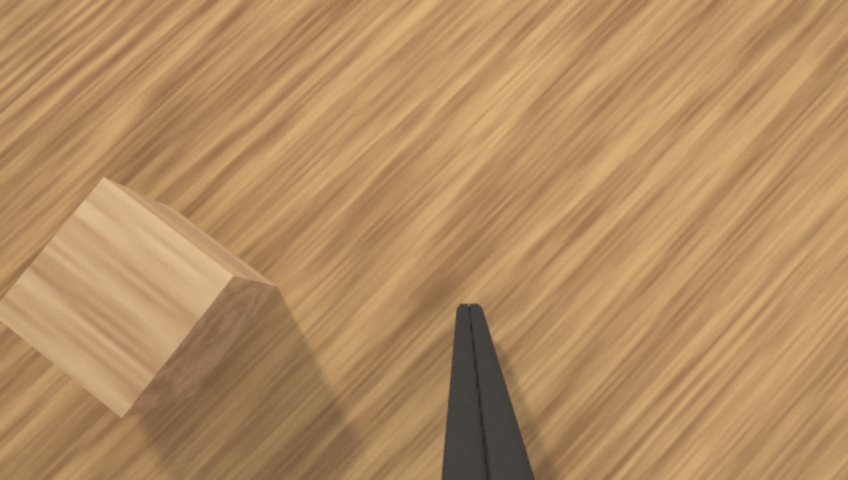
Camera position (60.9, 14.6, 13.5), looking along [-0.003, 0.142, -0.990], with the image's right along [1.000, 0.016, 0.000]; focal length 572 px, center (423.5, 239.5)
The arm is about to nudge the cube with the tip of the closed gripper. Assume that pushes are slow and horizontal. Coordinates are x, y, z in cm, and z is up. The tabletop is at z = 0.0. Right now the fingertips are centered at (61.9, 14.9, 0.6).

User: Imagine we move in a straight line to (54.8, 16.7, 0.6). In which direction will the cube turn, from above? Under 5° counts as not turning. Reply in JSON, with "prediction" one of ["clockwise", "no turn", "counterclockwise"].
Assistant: {"prediction": "counterclockwise"}

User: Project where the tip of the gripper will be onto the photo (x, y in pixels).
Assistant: (159, 226)

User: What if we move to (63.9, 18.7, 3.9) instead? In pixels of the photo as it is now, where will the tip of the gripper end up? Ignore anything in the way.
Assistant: (597, 86)

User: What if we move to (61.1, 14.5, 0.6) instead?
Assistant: (433, 326)
